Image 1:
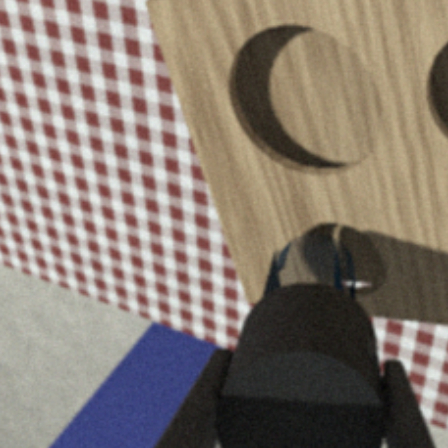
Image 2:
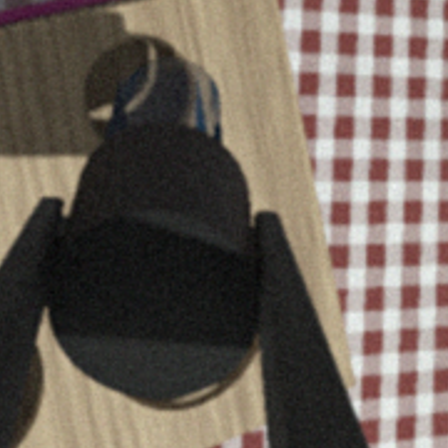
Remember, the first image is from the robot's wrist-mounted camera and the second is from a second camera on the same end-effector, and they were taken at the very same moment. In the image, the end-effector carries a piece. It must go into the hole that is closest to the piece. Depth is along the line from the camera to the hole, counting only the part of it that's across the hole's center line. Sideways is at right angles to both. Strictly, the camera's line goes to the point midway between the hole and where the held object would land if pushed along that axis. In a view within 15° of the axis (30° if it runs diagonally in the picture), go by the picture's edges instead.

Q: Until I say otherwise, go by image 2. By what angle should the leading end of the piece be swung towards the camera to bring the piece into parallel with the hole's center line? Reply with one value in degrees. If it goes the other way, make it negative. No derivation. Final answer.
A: +12

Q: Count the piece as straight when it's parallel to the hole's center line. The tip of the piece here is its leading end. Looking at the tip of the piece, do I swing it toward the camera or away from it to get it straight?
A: Toward

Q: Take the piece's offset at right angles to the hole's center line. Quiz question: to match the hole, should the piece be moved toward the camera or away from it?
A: Toward it

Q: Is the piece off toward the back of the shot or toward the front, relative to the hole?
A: Toward the back

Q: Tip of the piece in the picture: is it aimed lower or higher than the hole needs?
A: higher

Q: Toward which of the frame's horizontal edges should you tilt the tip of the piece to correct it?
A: Toward the bottom edge

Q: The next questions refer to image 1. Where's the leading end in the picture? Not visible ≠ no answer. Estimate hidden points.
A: (315, 268)

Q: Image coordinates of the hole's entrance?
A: (341, 260)

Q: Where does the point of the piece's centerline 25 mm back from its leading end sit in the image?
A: (311, 307)

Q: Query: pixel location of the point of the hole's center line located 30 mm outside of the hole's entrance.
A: (304, 328)

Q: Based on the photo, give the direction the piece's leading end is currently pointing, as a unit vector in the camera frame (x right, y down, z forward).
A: [0.03, -0.22, 0.98]

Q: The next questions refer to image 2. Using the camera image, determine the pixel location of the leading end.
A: (171, 102)

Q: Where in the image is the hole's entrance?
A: (140, 94)

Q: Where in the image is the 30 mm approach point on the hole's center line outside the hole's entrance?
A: (178, 110)

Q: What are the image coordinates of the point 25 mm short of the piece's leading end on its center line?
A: (167, 152)

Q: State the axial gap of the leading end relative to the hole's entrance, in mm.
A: 7.6

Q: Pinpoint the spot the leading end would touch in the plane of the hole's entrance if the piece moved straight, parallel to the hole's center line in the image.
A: (162, 98)

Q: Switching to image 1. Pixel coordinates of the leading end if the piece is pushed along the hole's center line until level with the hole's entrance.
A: (324, 253)
